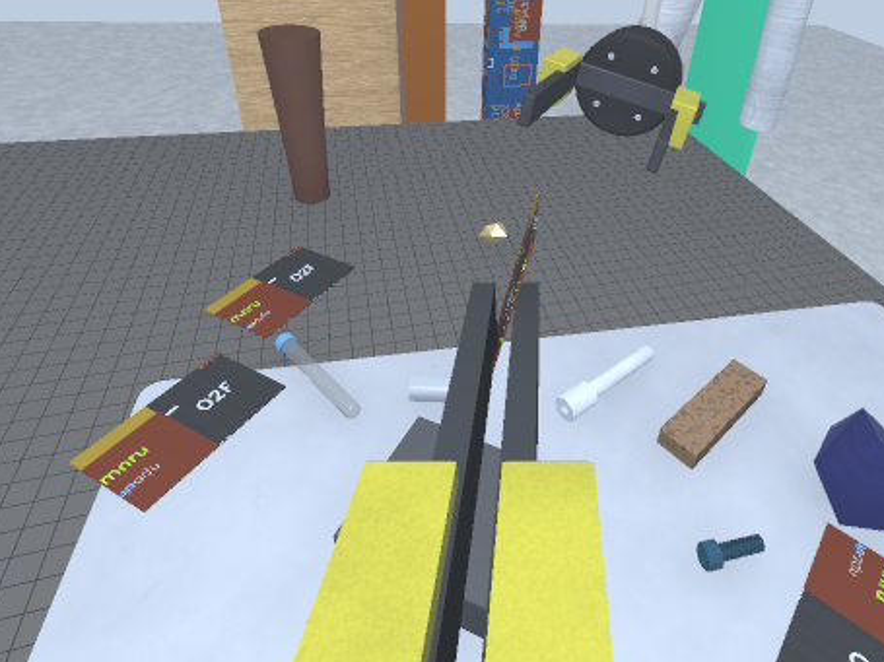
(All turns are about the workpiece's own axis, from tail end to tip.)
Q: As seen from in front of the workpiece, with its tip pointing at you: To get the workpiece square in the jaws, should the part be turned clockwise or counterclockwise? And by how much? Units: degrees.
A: Clockwise, 17.5°
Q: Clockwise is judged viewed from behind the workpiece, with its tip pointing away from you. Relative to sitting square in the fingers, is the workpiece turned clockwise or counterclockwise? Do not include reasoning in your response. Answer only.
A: Clockwise
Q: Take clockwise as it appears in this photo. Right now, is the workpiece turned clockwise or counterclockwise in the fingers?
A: Clockwise
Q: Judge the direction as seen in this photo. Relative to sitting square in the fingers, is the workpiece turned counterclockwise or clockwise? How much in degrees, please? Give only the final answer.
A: Clockwise, 17.5°
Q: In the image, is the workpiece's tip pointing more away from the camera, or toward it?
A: Away
